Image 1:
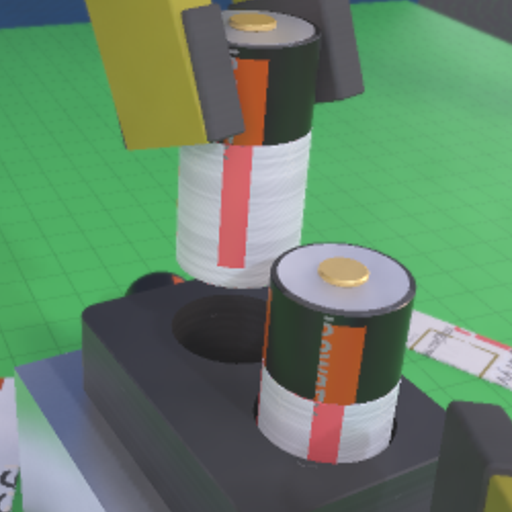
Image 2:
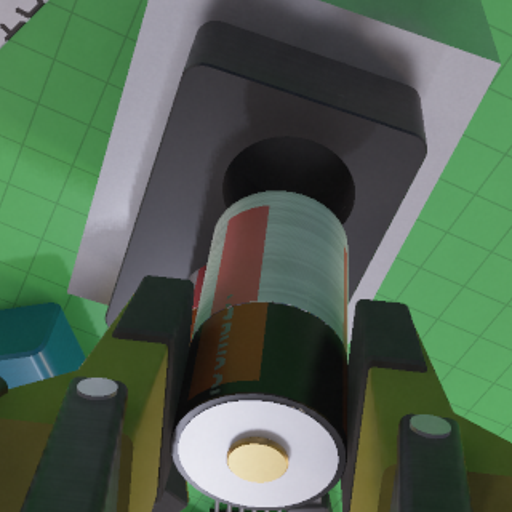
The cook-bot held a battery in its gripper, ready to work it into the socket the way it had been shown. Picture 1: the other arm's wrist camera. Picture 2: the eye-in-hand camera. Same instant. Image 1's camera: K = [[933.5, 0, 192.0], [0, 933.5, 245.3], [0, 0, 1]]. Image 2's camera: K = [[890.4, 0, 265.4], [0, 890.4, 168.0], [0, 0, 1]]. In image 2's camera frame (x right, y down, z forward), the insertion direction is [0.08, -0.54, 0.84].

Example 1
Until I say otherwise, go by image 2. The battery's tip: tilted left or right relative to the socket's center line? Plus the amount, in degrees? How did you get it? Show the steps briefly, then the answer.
Tip at (280, 245)
50 mm back along its center line: (257, 456)
If it were straight, that would be at (257, 456)
The difference has a component of 0.2 px right
At about 6.86 px/mm, that's 0.2 / 6.86 = 0.0 mm
Its back end leans asin(0.0 / 50) = 0° that way
So: 0 degrees

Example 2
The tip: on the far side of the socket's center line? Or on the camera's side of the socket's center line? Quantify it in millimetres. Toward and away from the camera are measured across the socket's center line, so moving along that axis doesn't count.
0.0 mm
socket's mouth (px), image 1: (233, 327)
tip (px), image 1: (236, 258)
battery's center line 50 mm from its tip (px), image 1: (252, 26)
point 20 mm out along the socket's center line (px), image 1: (239, 248)
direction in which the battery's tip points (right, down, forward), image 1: [-0.04, 0.88, 0.48]
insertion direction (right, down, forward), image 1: [-0.04, 0.88, 0.48]
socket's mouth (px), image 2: (288, 193)
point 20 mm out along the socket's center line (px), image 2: (282, 253)
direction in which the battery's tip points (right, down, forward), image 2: [0.08, -0.54, 0.84]
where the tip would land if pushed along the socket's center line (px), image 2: (285, 193)
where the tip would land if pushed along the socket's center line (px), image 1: (232, 328)
